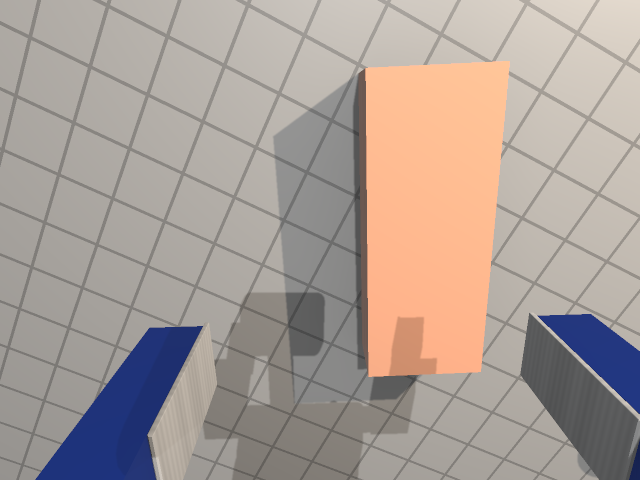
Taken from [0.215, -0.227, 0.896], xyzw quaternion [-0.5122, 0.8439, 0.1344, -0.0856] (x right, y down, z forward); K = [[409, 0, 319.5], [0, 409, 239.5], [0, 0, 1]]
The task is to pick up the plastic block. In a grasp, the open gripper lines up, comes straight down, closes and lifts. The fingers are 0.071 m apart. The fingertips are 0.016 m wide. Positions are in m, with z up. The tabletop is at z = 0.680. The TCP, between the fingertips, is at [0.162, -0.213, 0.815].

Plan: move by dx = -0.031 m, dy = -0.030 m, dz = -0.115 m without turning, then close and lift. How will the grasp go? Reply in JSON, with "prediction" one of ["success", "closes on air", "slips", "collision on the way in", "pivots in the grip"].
{"prediction": "success"}

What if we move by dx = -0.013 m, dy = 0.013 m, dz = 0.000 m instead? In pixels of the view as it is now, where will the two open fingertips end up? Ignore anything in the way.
[195, 417] and [488, 408]

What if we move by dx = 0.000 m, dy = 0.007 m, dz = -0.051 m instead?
[231, 277] and [434, 271]
